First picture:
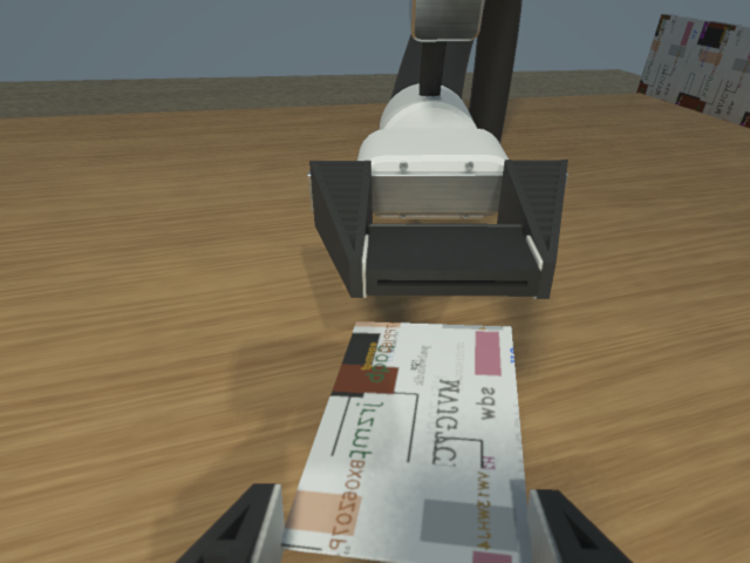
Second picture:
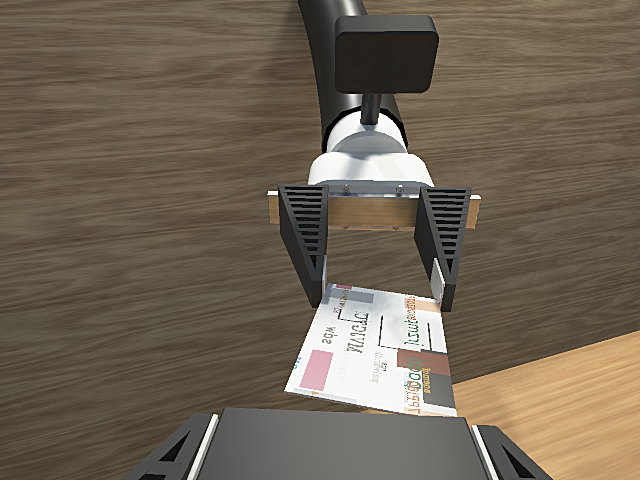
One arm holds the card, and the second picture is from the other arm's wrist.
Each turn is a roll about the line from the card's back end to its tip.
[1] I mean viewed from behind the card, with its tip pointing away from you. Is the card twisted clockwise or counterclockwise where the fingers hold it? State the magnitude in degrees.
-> Counterclockwise, 4°
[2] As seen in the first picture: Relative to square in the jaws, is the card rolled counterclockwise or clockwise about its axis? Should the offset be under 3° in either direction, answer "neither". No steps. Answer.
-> Counterclockwise
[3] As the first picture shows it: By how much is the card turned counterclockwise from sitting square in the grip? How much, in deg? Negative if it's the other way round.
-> 4
